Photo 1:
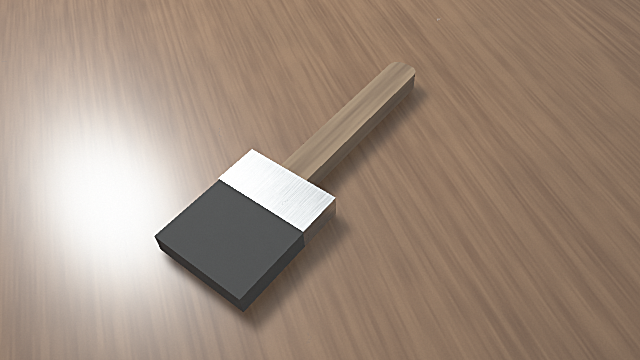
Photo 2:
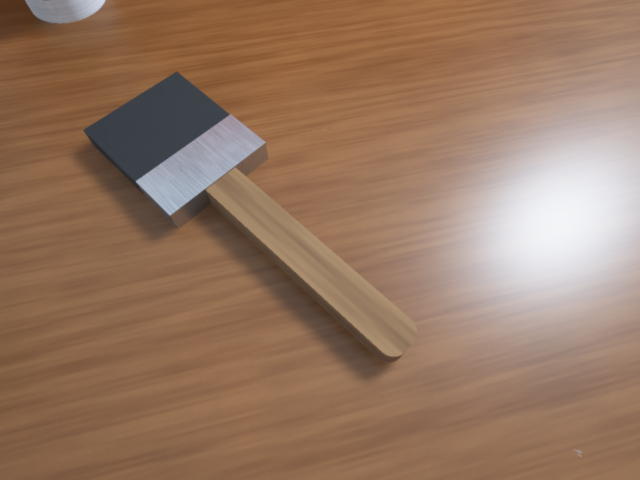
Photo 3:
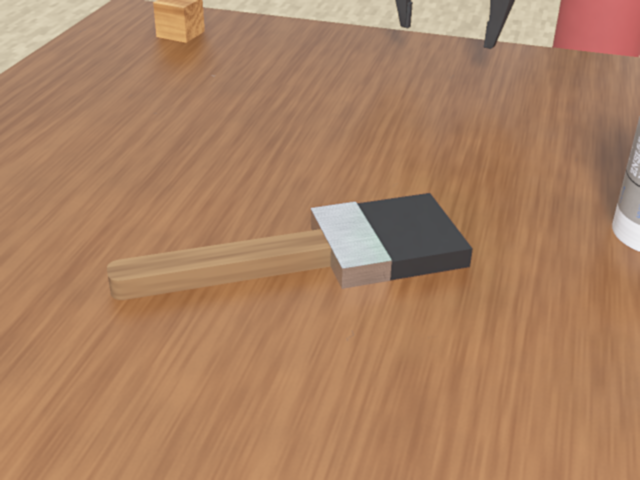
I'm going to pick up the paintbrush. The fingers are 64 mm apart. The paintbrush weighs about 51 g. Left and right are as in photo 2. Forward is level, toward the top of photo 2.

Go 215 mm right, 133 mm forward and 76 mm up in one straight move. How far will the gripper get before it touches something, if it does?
All the way
